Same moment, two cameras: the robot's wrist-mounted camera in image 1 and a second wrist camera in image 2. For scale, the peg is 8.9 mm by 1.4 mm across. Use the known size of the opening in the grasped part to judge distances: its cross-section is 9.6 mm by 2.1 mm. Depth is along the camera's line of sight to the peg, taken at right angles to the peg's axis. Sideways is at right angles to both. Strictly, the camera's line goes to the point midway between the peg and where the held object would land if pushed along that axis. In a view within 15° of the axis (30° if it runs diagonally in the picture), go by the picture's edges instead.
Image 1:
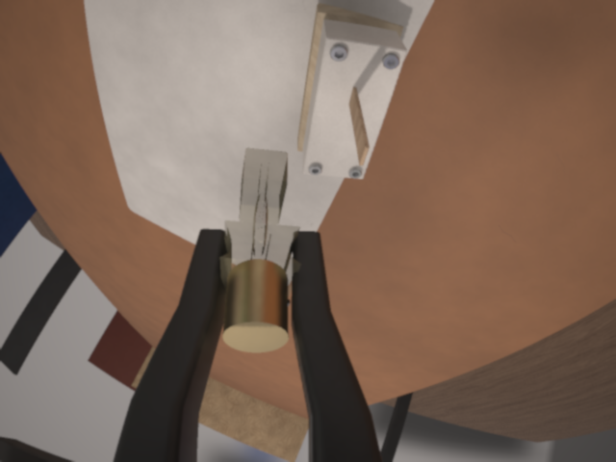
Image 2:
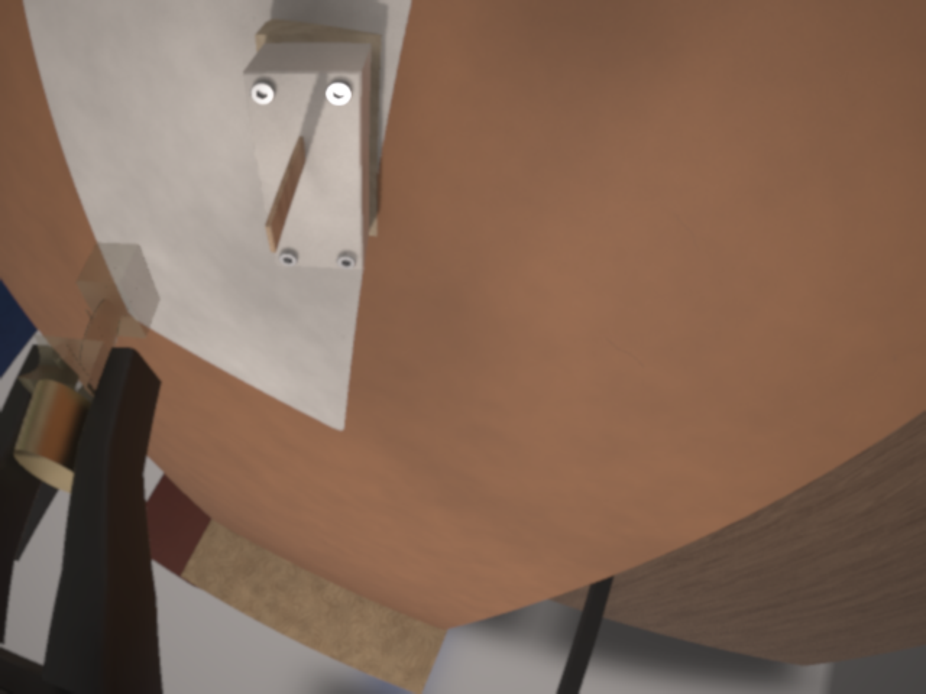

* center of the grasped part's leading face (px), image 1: [263, 172]
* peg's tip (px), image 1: [364, 157]
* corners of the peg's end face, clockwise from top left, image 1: [365, 147], [369, 147], [363, 166], [359, 166]
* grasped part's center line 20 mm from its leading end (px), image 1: [260, 228]
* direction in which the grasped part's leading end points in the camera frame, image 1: [-0.03, -0.83, 0.56]
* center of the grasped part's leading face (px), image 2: [129, 271]
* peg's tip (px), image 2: [270, 240]
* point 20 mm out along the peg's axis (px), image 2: [249, 308]
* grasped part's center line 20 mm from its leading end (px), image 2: [98, 344]
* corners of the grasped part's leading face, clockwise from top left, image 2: [95, 241], [139, 243], [161, 299], [120, 296]
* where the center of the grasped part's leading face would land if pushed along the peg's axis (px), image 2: [147, 234]
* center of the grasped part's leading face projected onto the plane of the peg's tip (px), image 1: [266, 145]
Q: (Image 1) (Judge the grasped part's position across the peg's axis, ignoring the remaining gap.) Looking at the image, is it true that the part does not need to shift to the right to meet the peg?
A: No
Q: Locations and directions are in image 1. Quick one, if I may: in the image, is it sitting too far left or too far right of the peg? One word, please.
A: left
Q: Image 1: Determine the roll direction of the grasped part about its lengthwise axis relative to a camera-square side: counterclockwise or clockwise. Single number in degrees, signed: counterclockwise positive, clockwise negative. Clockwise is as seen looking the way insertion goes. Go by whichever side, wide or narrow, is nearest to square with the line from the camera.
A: -2.6
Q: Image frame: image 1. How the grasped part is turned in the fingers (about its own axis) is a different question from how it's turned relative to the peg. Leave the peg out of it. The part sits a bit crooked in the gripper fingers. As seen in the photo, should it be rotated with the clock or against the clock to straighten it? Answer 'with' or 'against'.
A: against
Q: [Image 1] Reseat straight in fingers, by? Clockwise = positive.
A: -8.7°
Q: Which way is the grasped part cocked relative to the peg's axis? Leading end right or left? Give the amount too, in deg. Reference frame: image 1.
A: left, 1.0°
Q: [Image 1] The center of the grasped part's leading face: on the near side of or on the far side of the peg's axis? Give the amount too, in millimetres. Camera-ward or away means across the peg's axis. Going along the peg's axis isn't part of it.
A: near side, 6.9 mm
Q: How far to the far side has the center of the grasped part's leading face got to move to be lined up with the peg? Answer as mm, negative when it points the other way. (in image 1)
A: +6.9
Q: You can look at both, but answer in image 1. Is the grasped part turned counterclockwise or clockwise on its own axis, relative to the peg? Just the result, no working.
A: clockwise
